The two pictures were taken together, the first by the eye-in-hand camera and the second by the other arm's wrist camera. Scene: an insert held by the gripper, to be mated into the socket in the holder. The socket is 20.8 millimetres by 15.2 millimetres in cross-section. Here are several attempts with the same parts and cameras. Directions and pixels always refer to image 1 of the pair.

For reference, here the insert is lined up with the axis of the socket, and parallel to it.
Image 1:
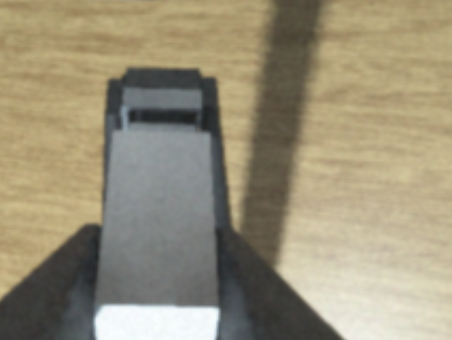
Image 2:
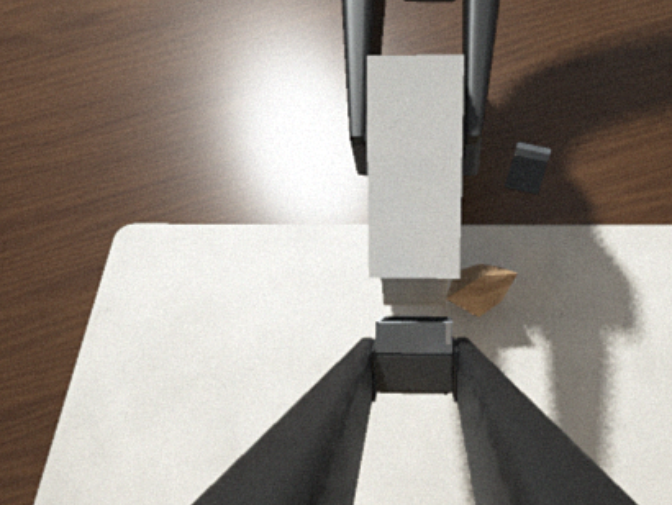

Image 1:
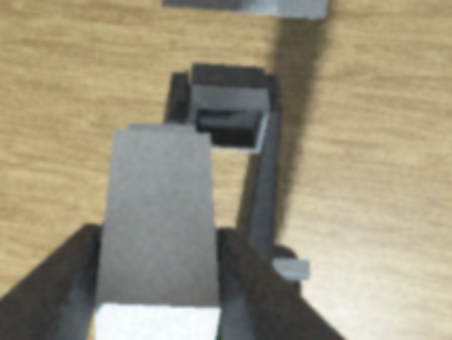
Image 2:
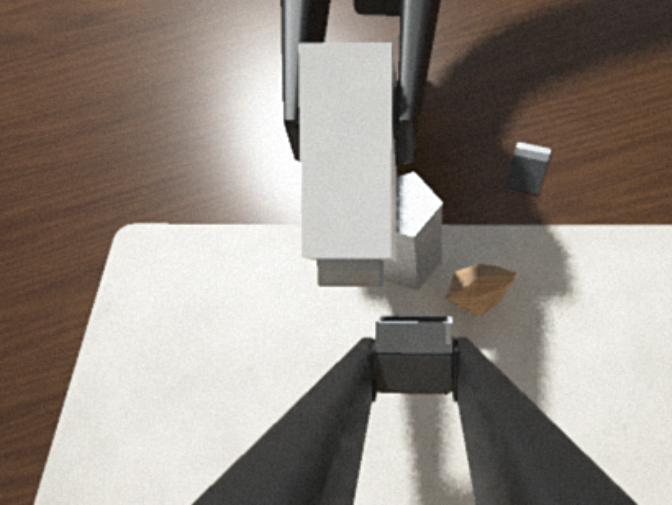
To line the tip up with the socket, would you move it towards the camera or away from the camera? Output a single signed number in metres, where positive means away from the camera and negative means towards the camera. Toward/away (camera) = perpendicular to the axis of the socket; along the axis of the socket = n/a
0.0046
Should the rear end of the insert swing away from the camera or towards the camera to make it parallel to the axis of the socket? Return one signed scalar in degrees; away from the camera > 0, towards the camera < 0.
3
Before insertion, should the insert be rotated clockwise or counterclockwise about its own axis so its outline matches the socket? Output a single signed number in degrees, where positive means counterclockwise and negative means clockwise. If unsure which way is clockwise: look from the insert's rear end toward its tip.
-1
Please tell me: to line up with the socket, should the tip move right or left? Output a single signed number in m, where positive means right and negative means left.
0.0214
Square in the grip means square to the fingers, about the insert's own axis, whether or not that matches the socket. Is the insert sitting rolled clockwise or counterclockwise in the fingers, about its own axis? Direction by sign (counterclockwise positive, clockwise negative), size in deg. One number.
-1
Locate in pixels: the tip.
(161, 142)
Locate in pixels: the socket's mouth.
(227, 129)
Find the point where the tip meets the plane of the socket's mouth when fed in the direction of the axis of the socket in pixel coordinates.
(161, 120)
